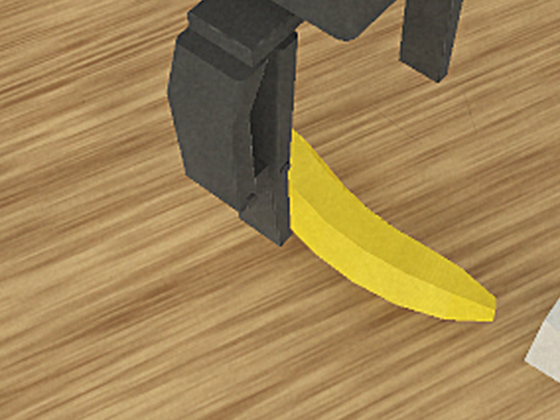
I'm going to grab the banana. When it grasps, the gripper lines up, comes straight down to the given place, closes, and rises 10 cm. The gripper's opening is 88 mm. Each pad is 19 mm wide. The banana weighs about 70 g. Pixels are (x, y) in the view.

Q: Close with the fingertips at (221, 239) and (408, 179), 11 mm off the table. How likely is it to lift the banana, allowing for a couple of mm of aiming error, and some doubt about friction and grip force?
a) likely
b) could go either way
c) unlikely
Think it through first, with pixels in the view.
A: Way in: clear.
The fingers overlap it by 17 mm from their tips.
Width at the pads: 37 mm
Once gripped, the pads press on it about 5° from head-on.
Weight: about 70 g
Center of mass: (349, 224), 17 mm horizontally from the middle of where it's gripped
The pads can hold that.
Answer: a
